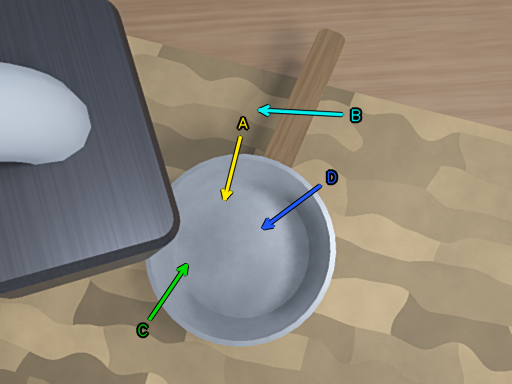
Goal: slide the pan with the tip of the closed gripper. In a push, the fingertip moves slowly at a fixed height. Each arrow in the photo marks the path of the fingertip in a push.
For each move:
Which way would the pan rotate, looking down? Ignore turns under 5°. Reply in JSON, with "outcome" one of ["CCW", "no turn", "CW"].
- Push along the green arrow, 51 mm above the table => {"outcome": "CW"}
